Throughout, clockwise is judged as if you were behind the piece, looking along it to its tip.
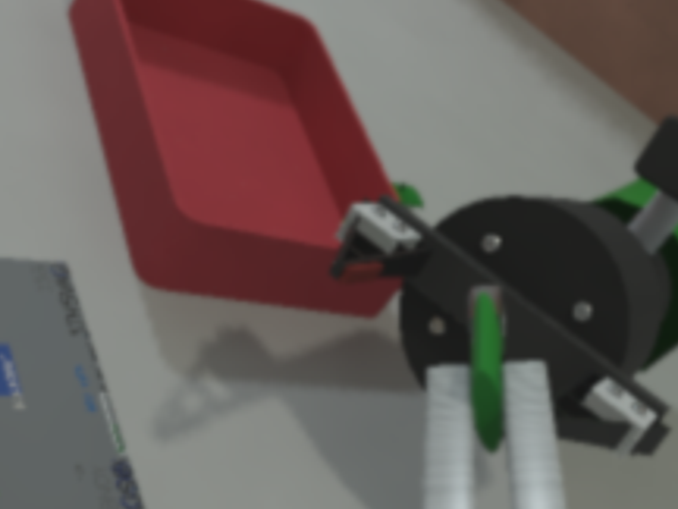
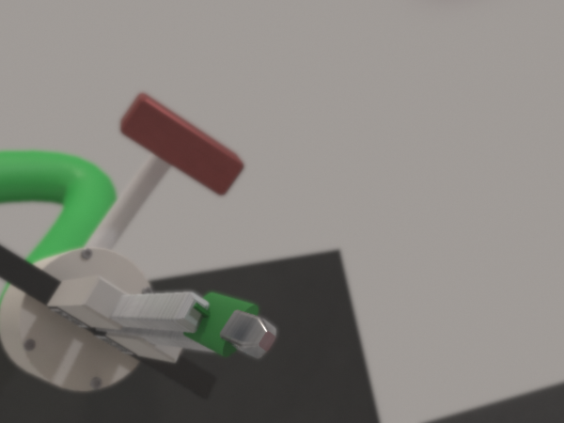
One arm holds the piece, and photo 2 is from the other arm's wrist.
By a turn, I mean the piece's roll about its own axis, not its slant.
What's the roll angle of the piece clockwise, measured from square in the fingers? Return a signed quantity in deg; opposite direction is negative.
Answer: -4
